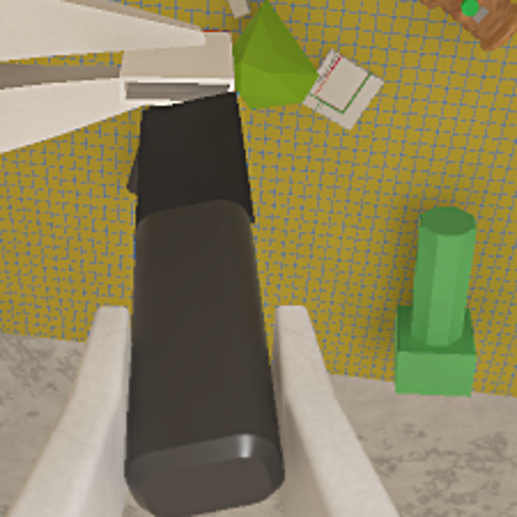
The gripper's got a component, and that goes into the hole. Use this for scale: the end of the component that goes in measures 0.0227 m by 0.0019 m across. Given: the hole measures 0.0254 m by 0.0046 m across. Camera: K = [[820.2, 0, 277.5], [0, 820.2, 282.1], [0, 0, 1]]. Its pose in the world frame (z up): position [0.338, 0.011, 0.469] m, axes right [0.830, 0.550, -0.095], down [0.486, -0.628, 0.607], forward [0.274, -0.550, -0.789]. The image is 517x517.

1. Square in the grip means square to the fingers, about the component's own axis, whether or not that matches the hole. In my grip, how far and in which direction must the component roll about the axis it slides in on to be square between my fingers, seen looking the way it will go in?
13.3° clockwise
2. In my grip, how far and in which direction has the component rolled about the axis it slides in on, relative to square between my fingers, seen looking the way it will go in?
13.3° counterclockwise
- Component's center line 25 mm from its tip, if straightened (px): (188, 153)
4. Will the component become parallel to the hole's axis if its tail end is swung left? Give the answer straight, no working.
Yes
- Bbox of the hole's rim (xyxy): [124, 81, 229, 101]
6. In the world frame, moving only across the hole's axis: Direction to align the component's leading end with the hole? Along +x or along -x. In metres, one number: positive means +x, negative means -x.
-0.002
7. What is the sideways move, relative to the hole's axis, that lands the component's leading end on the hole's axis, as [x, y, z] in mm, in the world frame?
[-1.5, -3.4, 0.6]
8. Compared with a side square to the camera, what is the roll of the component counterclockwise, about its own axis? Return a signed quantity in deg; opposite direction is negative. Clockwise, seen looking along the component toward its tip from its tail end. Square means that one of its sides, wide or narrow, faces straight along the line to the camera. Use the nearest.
11.8
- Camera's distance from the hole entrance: 20.8 cm
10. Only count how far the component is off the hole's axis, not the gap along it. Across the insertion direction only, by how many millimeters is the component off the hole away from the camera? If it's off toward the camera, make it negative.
-2 mm
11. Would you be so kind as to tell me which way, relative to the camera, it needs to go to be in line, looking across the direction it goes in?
Away from the camera
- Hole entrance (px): (177, 91)
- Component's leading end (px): (189, 102)
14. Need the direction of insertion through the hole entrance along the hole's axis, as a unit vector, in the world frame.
[-0.14, -0.10, -0.99]
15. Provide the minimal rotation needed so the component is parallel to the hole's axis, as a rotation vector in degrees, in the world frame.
[-2, -3, 1]
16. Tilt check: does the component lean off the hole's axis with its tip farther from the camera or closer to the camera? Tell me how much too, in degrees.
3.1° closer
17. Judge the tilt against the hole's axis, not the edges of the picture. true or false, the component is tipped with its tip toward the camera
true
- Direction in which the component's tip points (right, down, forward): [-0.10, -0.65, 0.76]
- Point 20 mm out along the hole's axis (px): (175, 128)
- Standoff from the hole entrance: 0.011 m
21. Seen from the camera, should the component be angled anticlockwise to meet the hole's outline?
No
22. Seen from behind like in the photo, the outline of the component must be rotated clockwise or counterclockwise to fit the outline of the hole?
clockwise
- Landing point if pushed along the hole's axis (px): (189, 83)
